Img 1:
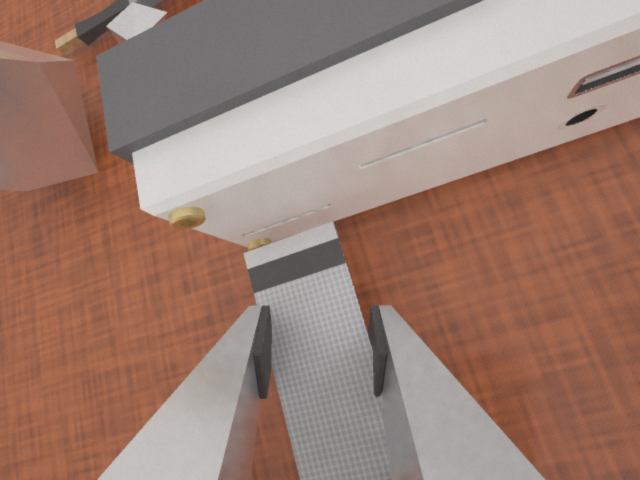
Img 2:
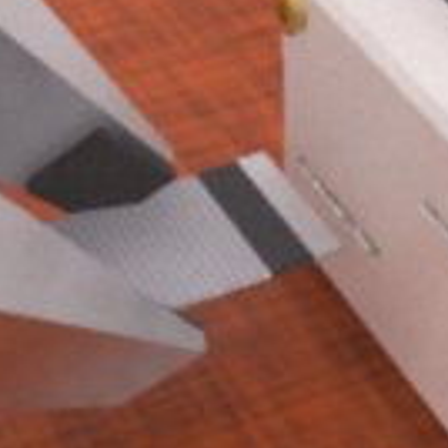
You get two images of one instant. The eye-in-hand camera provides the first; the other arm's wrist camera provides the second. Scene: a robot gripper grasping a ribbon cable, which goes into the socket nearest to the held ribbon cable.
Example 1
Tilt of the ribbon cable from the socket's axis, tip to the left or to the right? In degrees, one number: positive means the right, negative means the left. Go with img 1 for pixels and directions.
-1
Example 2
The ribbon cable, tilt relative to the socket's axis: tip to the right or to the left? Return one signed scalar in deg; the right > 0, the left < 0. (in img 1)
-1
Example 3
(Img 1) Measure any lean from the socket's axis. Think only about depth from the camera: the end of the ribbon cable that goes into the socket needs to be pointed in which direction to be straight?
Away from the camera
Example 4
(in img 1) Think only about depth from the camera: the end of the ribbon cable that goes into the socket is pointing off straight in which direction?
Toward the camera
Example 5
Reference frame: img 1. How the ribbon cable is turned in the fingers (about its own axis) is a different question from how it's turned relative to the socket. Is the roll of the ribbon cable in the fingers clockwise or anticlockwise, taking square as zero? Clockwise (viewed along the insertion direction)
anticlockwise
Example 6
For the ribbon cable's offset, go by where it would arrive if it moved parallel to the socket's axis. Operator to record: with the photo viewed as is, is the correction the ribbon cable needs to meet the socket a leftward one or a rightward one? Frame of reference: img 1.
Rightward
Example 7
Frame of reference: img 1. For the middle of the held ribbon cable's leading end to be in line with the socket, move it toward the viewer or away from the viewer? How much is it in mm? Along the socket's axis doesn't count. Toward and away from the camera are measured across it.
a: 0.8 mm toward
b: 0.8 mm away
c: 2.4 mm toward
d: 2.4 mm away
d
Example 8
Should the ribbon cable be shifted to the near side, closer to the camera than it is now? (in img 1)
No
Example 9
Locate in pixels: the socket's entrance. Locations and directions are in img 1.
x=285, y=221
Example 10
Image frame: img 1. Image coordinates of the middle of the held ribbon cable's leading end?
x=287, y=238
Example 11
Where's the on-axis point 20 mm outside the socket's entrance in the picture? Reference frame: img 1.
x=306, y=300
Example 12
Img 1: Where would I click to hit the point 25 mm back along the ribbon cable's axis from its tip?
x=316, y=343
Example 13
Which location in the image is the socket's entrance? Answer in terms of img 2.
x=336, y=204
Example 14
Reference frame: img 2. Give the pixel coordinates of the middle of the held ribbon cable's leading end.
x=302, y=200
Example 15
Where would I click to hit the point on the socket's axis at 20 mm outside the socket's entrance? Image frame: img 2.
x=194, y=246
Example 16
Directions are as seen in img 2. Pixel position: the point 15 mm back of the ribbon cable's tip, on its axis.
x=195, y=235
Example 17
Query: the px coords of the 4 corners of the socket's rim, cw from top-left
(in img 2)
x=297, y=153, x=378, y=251, x=378, y=260, x=297, y=161
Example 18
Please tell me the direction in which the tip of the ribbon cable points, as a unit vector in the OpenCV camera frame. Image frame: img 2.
[0.89, -0.30, 0.33]
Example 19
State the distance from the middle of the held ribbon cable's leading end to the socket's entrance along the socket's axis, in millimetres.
5.0
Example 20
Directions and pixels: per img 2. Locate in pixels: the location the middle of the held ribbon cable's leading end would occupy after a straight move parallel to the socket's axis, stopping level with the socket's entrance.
x=337, y=190
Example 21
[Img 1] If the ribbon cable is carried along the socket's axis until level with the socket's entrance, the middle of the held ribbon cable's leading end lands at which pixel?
x=282, y=218
